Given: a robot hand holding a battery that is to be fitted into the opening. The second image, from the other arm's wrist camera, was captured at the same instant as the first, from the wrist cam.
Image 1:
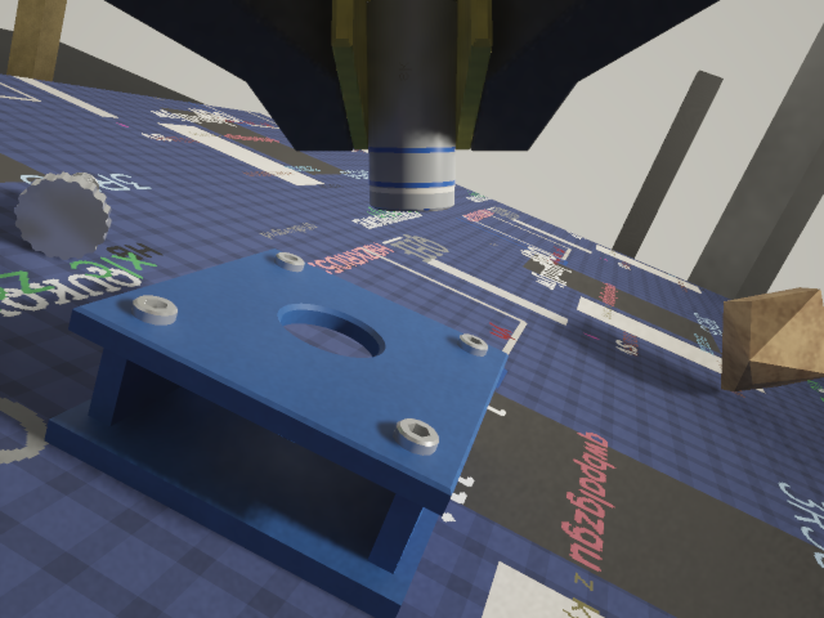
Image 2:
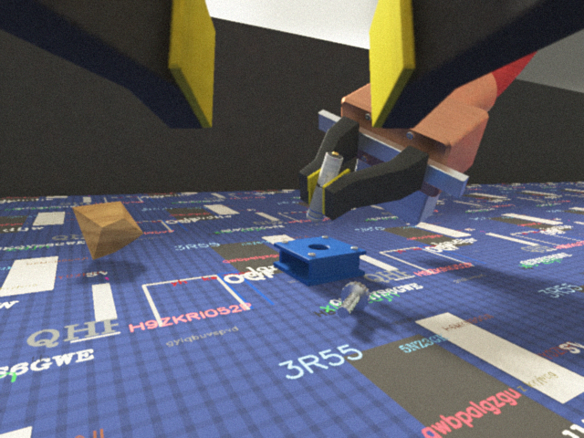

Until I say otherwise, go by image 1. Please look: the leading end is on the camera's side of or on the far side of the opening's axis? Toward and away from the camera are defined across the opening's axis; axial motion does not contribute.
far side
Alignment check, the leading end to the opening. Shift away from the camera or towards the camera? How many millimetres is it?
towards, 1.5 mm
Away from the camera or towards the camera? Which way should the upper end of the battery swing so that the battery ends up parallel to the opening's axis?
towards
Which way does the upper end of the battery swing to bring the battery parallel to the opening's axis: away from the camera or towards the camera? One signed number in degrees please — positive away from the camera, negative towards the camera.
-3
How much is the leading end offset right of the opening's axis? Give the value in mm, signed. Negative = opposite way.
4.1
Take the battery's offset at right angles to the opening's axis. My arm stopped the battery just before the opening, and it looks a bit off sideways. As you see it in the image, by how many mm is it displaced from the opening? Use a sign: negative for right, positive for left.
-4.1 mm
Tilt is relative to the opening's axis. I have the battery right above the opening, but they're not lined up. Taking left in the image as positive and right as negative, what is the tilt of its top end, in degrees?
21°
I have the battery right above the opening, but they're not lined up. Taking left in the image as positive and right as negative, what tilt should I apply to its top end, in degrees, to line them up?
-21°
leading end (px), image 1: (412, 207)
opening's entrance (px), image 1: (332, 329)
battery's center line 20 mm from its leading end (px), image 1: (412, 33)
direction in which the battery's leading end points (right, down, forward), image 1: [0.00, 0.96, 0.27]
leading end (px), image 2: (314, 218)
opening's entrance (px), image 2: (319, 246)
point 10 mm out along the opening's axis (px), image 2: (319, 231)
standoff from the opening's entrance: 18.2 mm
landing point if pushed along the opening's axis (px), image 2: (312, 245)
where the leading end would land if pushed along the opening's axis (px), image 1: (363, 335)
